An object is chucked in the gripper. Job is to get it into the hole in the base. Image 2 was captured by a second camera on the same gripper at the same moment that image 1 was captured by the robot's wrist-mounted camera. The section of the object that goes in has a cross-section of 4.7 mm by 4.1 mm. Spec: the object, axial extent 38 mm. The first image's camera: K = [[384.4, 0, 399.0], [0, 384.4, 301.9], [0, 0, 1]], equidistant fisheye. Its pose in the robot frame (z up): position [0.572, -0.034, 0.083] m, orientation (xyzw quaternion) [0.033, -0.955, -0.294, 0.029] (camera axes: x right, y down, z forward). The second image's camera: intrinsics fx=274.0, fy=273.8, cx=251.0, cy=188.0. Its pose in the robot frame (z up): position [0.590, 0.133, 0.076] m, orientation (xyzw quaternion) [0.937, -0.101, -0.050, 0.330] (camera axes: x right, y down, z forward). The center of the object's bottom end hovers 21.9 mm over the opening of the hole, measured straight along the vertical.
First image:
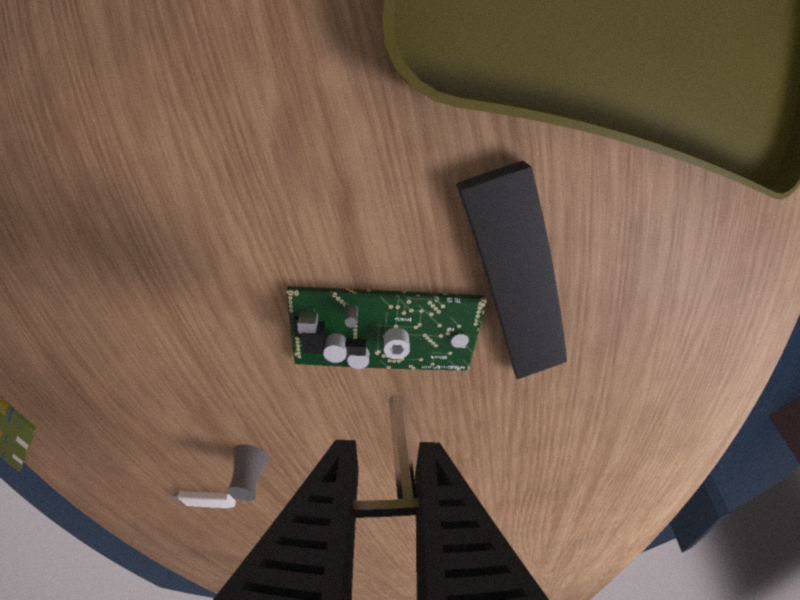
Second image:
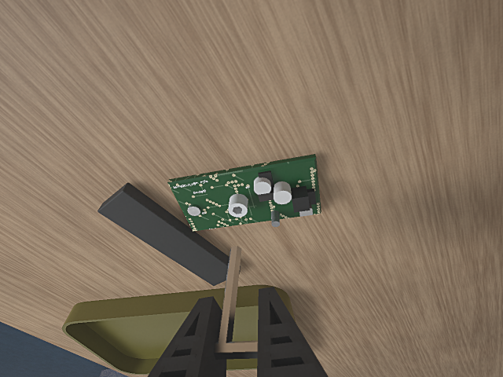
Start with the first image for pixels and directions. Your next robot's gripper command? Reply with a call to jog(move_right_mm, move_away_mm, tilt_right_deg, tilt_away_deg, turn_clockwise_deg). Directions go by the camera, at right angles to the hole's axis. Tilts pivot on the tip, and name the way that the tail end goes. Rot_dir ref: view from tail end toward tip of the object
jog(0.8, 0.0, -3, 2, 3)
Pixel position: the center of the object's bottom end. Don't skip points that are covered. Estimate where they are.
(396, 398)
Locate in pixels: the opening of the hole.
(396, 349)
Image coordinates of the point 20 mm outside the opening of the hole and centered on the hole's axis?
(399, 393)
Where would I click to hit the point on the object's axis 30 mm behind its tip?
(405, 485)
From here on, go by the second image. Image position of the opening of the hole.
(237, 210)
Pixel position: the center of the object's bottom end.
(236, 248)
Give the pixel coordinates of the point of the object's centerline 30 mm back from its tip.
(226, 328)
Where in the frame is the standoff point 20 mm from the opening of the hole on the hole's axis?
(234, 245)
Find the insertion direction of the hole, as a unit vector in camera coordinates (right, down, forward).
[0.03, -0.63, 0.78]
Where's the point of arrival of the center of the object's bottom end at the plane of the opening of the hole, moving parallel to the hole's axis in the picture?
(239, 210)
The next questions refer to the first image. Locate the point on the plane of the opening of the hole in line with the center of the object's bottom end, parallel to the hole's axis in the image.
(394, 349)
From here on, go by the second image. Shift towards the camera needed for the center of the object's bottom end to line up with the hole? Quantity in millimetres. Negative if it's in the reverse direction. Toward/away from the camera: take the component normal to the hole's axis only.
-0.3
